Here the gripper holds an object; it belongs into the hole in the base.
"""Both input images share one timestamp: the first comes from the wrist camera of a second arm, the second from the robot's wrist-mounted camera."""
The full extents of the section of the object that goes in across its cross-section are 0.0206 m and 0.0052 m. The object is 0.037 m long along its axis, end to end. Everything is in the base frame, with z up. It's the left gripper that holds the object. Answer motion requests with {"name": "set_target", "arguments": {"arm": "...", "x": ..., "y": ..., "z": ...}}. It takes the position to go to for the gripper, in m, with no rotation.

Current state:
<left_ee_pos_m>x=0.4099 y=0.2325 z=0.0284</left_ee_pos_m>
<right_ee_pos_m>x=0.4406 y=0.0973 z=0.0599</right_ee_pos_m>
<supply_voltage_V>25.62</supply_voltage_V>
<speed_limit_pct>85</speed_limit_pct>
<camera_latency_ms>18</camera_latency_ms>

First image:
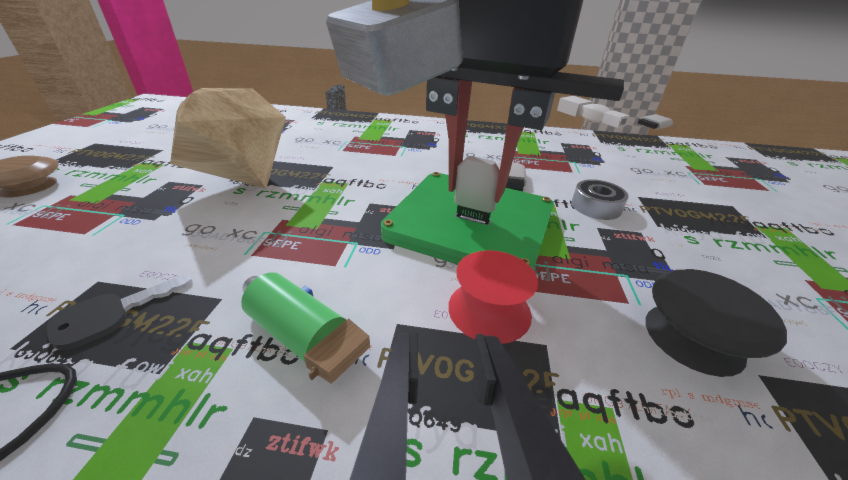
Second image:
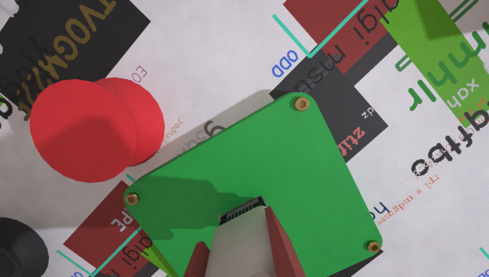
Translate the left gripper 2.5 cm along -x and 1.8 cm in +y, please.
{"name": "set_target", "arguments": {"arm": "left", "x": 0.3849, "y": 0.2505, "z": 0.0284}}

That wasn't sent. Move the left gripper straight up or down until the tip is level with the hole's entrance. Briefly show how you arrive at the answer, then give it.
Now at x=0.4099 y=0.2325 z=0.0284
Move by x=0.0000 y=0.0000 z=-0.0022
x: 0.4099 + 0.0000 = 0.4099
y: 0.2325 + 0.0000 = 0.2325
z: 0.0284 - 0.0022 = 0.0262
Final answer: {"name": "set_target", "arguments": {"arm": "left", "x": 0.4099, "y": 0.2325, "z": 0.0262}}
